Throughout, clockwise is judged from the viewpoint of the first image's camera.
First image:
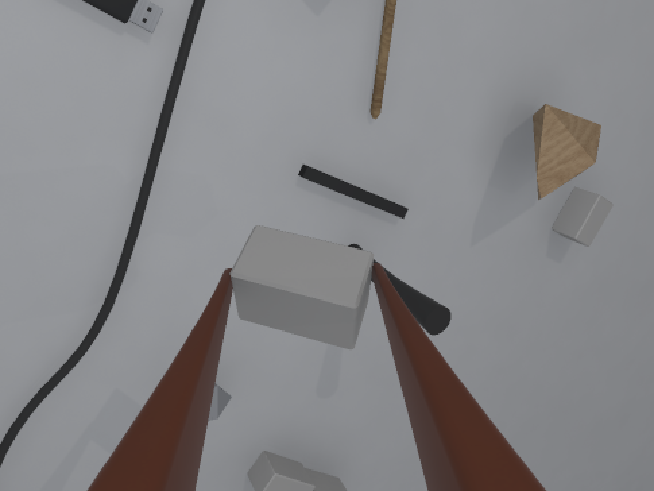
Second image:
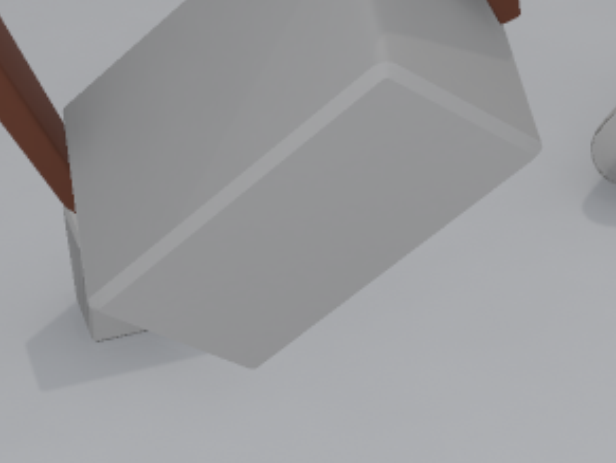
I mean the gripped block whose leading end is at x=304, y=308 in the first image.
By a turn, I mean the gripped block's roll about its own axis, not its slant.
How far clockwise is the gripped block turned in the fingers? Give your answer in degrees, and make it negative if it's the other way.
20

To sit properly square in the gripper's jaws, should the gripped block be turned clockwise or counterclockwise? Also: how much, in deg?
20 deg counterclockwise
